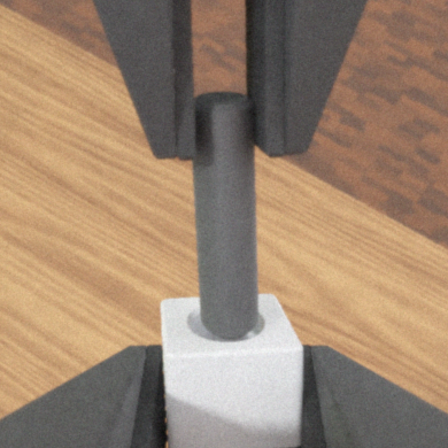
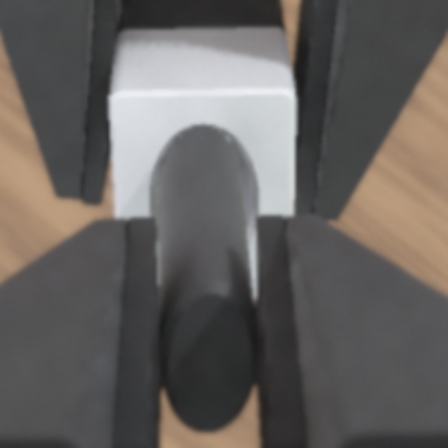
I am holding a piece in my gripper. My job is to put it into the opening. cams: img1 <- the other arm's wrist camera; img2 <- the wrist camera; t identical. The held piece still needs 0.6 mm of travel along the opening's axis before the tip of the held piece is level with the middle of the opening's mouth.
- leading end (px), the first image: (229, 320)
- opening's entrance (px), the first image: (225, 320)
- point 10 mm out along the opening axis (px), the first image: (224, 249)
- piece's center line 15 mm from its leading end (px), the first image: (225, 212)
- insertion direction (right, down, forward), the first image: [0.02, 0.95, 0.30]
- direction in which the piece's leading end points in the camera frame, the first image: [0.03, 0.93, 0.36]
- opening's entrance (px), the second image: (204, 201)
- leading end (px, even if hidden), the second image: (199, 190)
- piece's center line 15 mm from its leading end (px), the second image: (204, 269)
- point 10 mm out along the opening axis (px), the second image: (205, 259)
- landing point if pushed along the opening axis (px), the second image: (199, 186)
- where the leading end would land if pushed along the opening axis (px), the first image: (229, 324)

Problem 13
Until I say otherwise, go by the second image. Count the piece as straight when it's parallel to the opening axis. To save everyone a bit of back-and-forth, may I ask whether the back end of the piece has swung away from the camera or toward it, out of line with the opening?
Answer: Toward

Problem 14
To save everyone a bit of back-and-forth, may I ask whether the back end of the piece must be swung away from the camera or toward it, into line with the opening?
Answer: Away

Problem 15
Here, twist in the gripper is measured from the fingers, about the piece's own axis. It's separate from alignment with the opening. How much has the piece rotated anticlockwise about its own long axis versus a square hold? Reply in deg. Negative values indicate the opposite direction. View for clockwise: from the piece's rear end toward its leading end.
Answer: -3

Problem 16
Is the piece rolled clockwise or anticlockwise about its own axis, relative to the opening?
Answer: clockwise

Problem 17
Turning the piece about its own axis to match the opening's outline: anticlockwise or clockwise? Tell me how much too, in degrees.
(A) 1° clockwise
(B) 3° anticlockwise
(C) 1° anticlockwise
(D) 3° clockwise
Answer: B

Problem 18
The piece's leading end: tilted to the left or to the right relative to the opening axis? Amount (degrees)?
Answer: left, 1°

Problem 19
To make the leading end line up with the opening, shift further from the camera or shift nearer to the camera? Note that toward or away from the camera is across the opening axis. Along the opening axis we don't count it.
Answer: further

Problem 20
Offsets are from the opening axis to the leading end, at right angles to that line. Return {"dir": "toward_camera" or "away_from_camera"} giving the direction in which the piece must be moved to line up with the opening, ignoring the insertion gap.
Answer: {"dir": "away_from_camera"}
